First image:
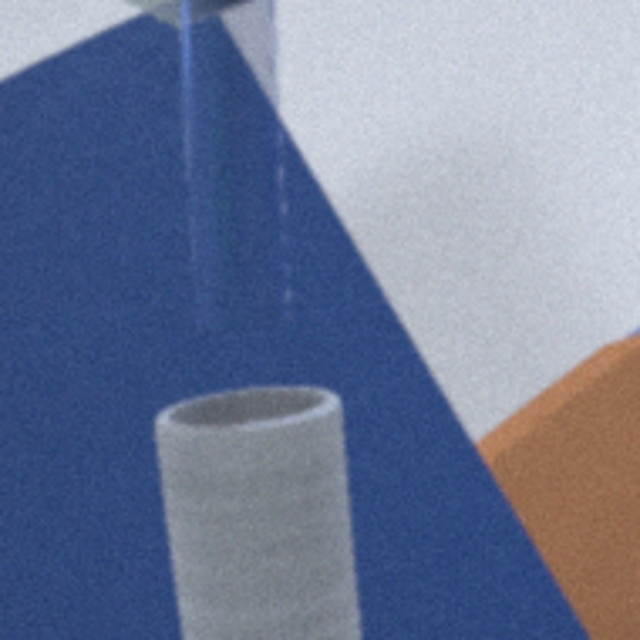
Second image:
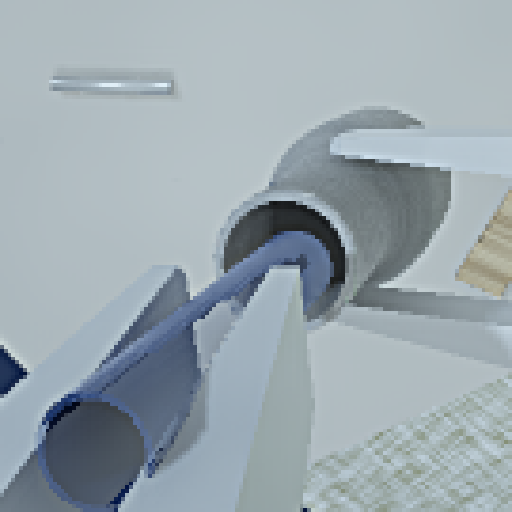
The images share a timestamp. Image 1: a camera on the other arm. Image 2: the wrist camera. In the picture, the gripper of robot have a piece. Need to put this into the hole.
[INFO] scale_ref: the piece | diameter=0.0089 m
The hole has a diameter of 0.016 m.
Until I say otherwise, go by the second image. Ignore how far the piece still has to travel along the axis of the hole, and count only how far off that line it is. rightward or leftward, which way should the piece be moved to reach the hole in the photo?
leftward

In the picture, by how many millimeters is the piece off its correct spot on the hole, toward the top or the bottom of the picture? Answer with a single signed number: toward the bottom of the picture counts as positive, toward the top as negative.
-1 mm

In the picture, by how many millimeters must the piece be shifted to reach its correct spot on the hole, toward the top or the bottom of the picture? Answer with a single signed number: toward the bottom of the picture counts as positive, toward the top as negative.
+1 mm

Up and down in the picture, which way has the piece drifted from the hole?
Up
